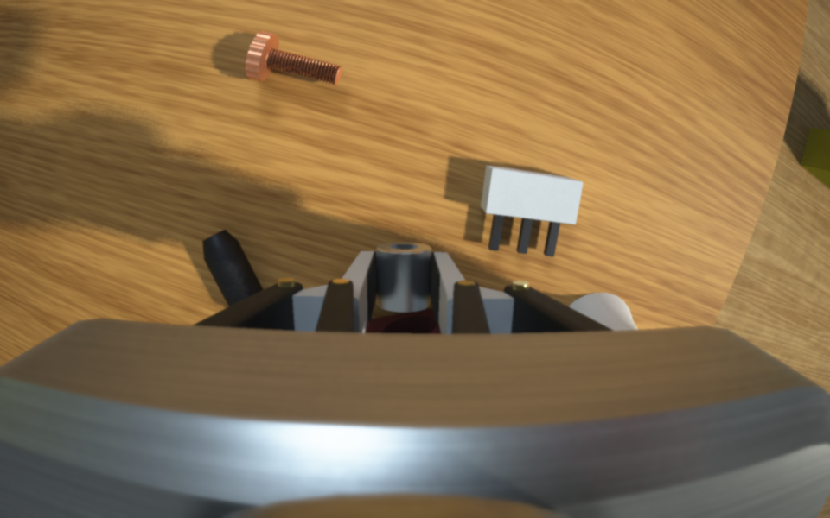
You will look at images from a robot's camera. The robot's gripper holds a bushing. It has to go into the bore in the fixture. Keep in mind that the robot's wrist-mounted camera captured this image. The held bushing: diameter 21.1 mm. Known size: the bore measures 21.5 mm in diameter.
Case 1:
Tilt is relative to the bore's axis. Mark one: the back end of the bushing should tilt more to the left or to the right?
left

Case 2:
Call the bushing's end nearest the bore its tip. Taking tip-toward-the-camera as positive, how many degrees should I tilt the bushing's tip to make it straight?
-4 degrees

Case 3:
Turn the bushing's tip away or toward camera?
away

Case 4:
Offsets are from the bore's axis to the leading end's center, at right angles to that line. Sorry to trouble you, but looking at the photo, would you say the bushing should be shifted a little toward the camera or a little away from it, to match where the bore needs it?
toward

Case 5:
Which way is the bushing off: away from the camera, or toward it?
away
